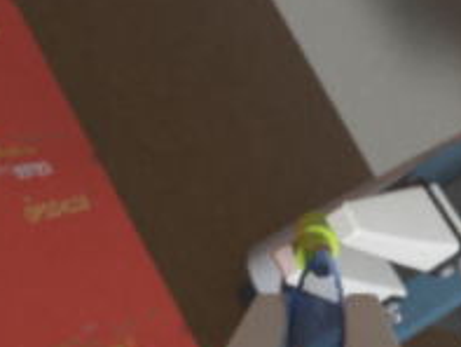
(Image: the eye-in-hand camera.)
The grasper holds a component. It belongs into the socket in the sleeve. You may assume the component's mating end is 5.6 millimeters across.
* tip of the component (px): [322, 253]
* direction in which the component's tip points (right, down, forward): [0.02, -0.14, 0.99]
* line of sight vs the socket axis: 19°
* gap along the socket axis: 0 mm
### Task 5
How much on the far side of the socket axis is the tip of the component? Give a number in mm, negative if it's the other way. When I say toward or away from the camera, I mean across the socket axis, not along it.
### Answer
-2
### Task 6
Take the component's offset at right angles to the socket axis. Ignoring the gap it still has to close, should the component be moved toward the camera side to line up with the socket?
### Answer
No
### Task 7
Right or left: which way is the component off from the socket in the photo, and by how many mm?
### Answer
Right, 2 mm
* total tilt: 0°
